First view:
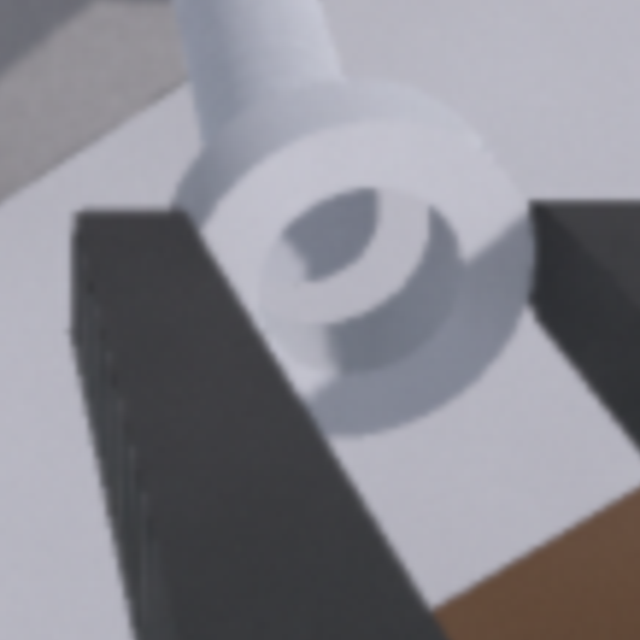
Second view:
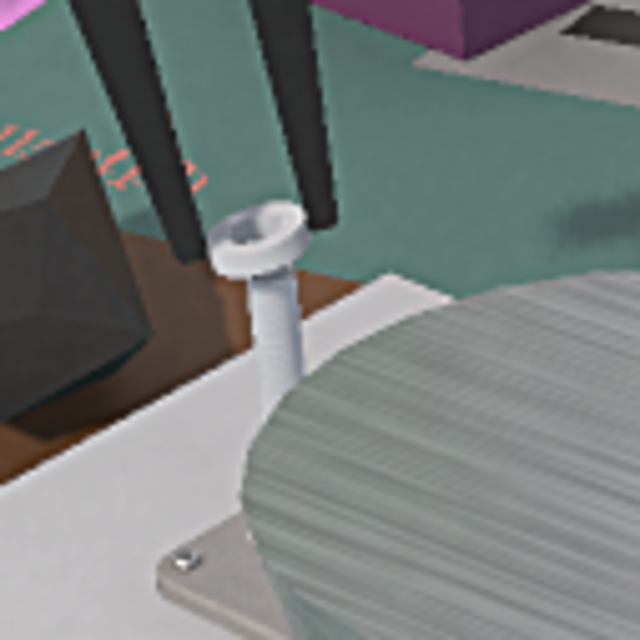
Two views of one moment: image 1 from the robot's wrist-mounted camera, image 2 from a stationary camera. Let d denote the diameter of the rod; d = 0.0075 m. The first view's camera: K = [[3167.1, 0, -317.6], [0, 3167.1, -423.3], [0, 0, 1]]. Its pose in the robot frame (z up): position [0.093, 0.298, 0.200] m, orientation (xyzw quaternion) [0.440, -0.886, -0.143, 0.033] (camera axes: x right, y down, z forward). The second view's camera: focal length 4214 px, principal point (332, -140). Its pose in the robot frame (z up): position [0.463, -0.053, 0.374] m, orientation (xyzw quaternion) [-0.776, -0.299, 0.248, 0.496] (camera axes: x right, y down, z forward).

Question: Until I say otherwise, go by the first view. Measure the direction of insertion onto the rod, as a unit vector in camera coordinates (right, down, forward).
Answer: [0.07, -0.28, 0.96]

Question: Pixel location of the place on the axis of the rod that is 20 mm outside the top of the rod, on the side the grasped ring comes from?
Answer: (356, 445)

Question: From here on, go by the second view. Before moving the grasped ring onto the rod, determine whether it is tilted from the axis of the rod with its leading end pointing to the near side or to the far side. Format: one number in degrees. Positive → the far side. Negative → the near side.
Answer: -1

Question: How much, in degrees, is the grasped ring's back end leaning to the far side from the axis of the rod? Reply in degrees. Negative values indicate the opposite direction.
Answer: 1

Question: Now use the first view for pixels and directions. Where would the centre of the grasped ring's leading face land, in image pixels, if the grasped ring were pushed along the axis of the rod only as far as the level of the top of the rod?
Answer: (319, 192)

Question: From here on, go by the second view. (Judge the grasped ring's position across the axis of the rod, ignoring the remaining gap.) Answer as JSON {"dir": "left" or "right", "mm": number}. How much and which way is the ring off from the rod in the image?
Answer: {"dir": "left", "mm": 1}

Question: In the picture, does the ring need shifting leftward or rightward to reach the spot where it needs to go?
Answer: It needs shifting rightward.

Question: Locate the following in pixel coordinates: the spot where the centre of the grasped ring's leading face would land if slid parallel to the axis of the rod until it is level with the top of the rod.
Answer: (265, 273)

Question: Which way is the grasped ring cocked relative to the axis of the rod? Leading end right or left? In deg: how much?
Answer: 11 degrees right

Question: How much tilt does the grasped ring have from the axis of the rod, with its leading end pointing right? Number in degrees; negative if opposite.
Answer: 11

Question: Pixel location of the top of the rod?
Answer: (270, 270)

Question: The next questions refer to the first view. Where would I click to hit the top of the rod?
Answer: (297, 210)

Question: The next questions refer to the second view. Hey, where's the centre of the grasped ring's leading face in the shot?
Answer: (262, 252)

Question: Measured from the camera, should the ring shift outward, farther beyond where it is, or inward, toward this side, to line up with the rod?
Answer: Outward

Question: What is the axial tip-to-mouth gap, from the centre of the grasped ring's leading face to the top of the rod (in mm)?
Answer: 4

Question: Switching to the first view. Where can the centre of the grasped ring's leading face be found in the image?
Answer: (330, 232)
